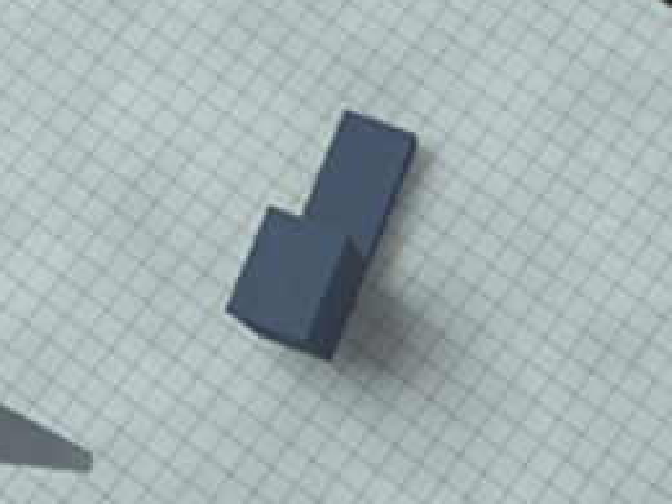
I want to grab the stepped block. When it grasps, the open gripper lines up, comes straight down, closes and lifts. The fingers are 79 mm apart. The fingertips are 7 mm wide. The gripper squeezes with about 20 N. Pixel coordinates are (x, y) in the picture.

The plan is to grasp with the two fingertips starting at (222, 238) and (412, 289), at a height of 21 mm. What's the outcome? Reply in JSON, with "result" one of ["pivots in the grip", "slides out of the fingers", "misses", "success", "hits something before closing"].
{"result": "success"}
